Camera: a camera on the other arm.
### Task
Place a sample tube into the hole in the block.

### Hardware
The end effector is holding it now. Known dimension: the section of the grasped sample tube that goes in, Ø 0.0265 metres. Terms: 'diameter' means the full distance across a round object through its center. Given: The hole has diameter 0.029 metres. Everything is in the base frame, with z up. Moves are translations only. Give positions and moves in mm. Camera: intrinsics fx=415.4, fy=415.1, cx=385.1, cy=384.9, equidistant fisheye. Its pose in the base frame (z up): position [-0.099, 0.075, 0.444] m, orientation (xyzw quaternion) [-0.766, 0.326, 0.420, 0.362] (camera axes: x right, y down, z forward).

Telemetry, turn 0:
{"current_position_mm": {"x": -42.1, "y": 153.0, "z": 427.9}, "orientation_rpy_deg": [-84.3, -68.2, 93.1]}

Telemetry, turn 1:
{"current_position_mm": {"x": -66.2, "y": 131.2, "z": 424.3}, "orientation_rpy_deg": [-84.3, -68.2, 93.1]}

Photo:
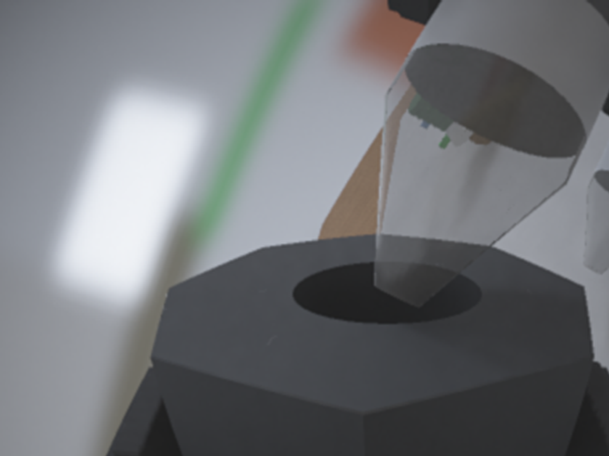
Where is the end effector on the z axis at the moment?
424.3
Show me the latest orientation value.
[-84.3, -68.2, 93.1]
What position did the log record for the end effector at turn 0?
{"x": -42.1, "y": 153.0, "z": 427.9}
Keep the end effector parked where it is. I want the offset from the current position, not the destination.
{"x": 0.0, "y": 0.0, "z": 0.0}
